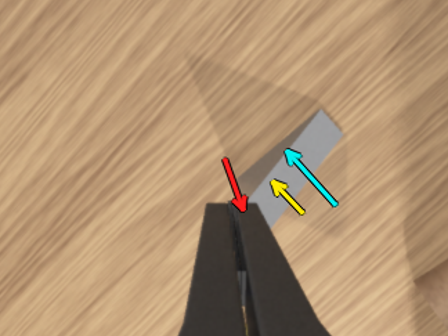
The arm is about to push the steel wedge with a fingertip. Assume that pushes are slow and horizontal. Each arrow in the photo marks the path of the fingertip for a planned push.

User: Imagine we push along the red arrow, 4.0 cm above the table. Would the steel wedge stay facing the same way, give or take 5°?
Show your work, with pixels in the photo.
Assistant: The push goes from (225, 159) to (243, 209).
In the photo, it goes mostly down.
The center of mass is at (279, 175). Projected to the push's height, it's at (284, 190).
The push's line passes left of the center of mass.
Pushing down, left of the center of mass, turns it counterclockwise.
Answer: No
